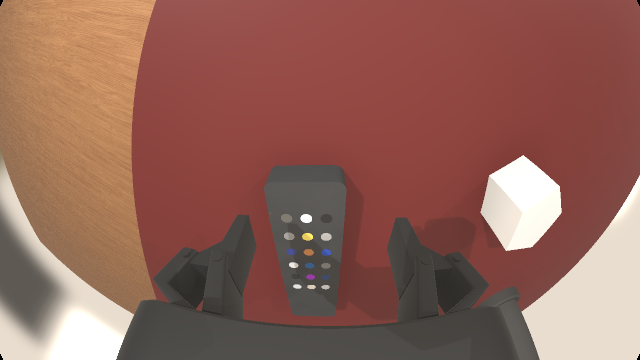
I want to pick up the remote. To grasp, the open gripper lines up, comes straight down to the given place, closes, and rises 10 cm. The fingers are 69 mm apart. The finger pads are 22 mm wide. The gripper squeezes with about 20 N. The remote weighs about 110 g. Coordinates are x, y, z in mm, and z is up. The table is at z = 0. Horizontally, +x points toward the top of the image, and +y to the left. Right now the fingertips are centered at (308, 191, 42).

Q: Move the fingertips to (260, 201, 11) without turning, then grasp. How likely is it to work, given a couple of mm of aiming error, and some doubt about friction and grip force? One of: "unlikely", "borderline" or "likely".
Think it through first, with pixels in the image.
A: Open fingertips: (262, 246) and (355, 249)
Their height above the table: 11 mm
Way in: clear.
The fingers overlap it by 7 mm from their tips.
Width at the pads: 45 mm
Once gripped, the pads press on it head-on.
Weight: about 110 g
Center of mass: (310, 265), 24 mm horizontally from the middle of where it's gripped
The pads can hold that.
Answer: likely
